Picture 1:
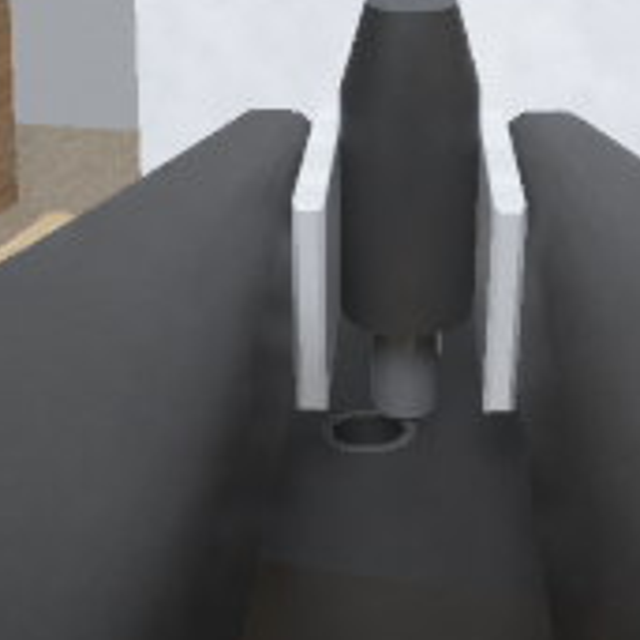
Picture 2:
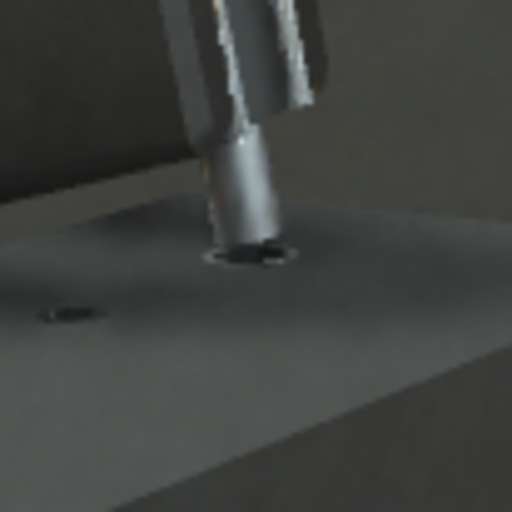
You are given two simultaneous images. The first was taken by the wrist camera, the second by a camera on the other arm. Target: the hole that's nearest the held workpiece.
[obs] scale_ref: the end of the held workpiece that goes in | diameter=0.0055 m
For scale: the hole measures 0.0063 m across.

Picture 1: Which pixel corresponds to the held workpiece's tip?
(404,408)

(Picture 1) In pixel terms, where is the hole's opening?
(368,430)

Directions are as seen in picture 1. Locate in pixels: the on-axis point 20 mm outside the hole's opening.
(364,219)

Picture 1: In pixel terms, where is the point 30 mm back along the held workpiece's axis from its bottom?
(410,93)

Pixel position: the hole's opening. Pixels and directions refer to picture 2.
(250,255)

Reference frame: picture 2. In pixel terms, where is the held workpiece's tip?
(252,246)

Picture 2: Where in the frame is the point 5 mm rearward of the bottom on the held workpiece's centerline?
(240,187)

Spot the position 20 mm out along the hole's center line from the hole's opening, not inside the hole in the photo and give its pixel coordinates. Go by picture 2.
(239,17)

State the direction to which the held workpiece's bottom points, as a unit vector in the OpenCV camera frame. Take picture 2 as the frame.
[0.17, 0.96, 0.22]

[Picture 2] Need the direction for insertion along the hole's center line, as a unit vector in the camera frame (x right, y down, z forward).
[0.02, 0.97, 0.24]

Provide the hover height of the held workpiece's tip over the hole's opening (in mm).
2 mm

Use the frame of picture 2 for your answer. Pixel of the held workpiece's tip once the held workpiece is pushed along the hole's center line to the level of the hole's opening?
(253,264)

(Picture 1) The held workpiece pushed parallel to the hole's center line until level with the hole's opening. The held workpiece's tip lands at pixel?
(405,423)

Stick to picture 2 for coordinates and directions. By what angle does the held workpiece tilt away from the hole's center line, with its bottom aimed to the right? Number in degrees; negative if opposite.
9

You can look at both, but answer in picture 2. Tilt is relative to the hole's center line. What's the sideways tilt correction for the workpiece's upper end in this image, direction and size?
Right, 9°

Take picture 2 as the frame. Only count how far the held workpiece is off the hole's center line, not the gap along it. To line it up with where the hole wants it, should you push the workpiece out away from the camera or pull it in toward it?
Push out

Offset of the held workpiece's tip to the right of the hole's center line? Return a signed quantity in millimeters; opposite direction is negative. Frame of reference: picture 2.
0
